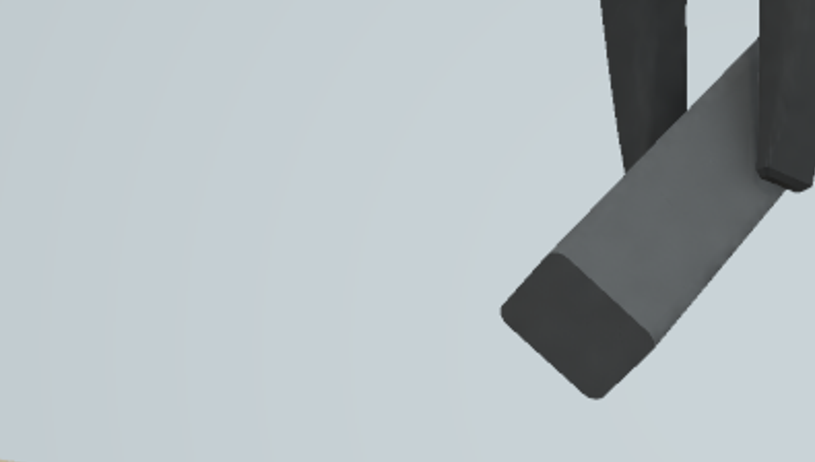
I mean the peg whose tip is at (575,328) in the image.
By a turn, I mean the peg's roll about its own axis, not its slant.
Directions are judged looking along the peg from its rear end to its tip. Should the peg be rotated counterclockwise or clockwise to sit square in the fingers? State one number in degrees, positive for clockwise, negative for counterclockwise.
-20.6

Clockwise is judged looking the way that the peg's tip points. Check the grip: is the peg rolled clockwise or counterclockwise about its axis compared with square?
Clockwise
